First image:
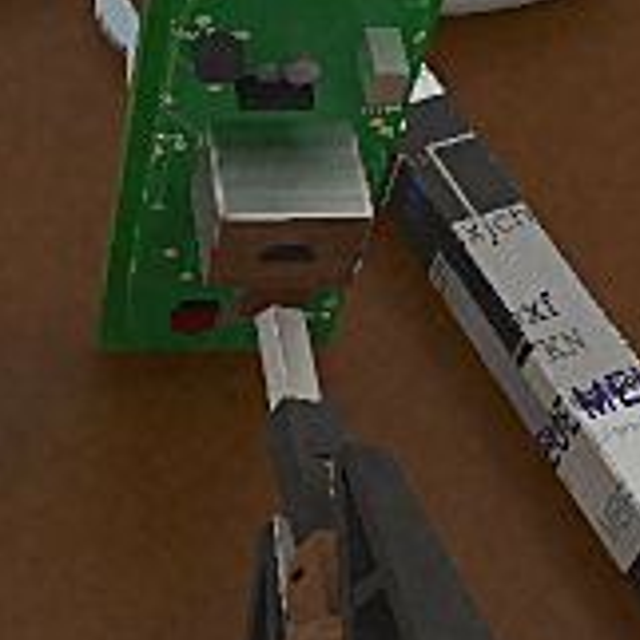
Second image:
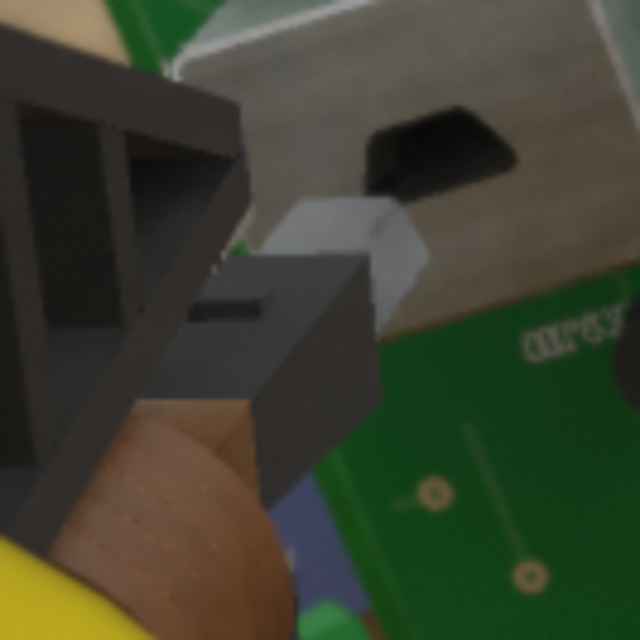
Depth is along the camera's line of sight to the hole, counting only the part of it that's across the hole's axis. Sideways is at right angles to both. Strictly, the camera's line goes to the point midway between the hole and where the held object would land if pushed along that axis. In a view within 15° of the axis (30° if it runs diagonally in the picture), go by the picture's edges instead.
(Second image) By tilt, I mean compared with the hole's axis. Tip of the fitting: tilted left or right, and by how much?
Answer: Right by 2°
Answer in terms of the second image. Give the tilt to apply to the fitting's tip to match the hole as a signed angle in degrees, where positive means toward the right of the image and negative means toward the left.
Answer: -2°
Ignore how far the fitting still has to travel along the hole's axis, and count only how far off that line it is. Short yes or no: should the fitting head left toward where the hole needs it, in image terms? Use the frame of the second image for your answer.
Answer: No
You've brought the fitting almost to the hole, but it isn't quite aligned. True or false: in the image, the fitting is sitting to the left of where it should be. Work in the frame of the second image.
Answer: True
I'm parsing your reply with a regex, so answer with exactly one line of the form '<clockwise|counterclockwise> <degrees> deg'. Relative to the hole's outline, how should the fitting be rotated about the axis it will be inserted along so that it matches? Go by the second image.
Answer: counterclockwise 17 deg
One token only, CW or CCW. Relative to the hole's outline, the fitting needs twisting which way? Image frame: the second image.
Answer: CCW
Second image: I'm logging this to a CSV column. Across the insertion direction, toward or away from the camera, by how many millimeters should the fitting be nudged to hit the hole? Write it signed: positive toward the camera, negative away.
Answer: 1.5
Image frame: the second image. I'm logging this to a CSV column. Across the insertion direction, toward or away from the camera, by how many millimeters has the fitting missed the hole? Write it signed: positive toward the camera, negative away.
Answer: -1.5
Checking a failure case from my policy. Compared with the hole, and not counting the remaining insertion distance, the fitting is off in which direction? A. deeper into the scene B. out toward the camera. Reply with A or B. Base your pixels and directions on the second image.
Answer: A
